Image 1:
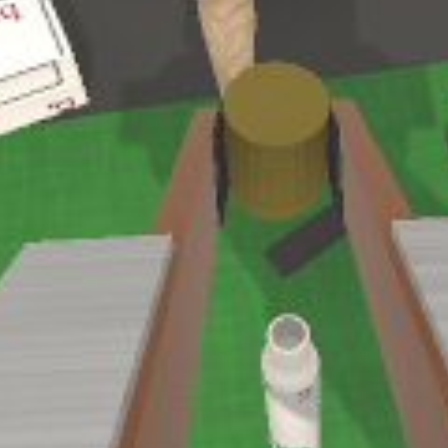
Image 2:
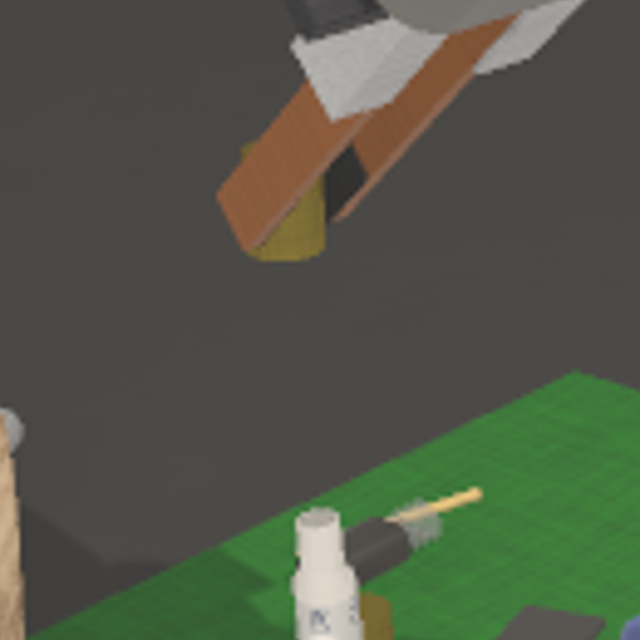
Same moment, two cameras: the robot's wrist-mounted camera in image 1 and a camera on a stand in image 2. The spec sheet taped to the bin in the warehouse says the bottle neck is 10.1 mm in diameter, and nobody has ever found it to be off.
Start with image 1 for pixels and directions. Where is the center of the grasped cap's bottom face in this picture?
(275, 178)
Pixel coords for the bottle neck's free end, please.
(288, 333)
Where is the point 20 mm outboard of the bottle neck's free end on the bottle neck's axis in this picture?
(285, 295)
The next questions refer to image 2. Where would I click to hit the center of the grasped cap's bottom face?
(286, 247)
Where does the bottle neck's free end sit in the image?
(317, 518)
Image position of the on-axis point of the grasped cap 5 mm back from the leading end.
(284, 225)
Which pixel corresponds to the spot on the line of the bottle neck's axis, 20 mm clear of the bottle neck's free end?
(308, 439)
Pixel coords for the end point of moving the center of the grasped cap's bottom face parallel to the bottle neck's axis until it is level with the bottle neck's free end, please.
(316, 519)
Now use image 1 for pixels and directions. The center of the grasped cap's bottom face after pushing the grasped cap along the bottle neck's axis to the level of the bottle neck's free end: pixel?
(286, 334)
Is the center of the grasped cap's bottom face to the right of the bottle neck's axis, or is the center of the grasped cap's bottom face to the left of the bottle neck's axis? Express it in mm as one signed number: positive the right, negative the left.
-0.4
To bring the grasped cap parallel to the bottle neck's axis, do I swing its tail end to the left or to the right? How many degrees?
Left, 3 deg
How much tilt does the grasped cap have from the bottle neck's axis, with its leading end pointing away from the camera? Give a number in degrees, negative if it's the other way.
1
